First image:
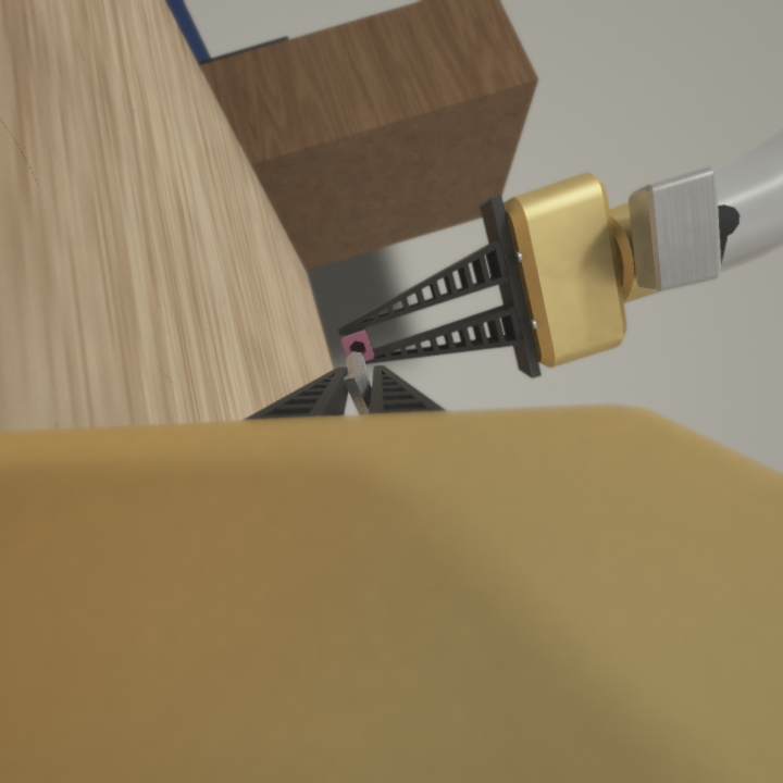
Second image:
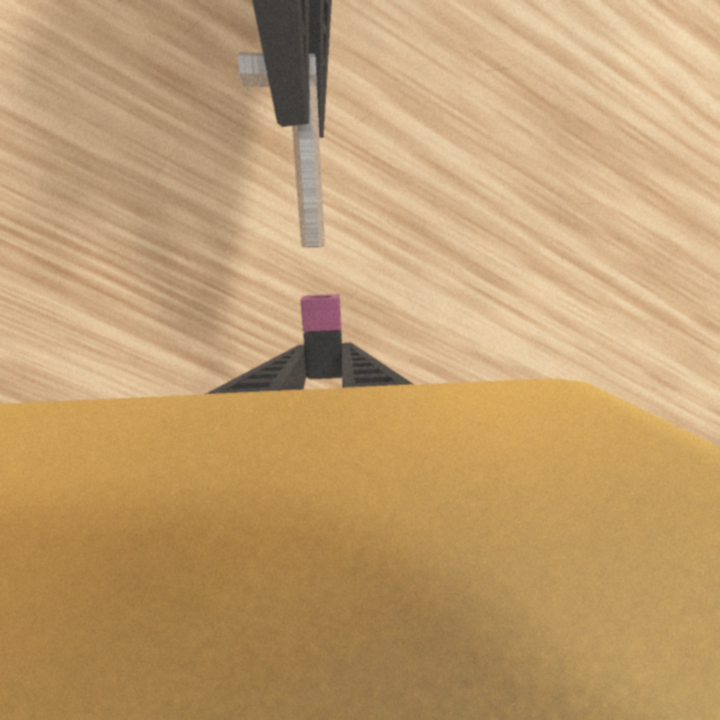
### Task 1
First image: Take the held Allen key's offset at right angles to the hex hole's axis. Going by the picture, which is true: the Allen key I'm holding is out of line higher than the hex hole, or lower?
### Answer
lower

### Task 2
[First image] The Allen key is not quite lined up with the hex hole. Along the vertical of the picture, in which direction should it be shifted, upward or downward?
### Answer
Upward

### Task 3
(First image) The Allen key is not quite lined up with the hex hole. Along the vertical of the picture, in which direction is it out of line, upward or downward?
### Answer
Downward

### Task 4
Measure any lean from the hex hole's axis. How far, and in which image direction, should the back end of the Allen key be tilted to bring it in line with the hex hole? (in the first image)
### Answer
3° to the left
